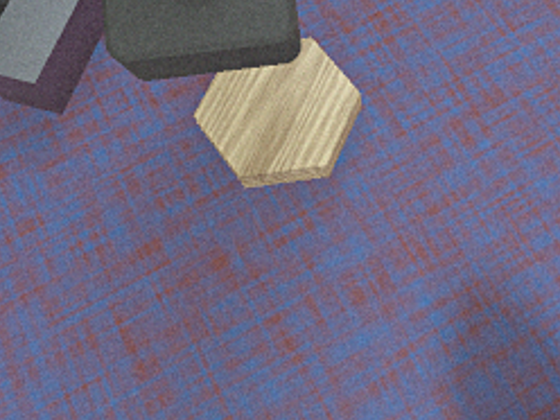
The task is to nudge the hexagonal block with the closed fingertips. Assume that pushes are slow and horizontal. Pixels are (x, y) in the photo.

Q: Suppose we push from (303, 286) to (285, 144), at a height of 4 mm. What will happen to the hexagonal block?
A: It slides along with almost no turn.
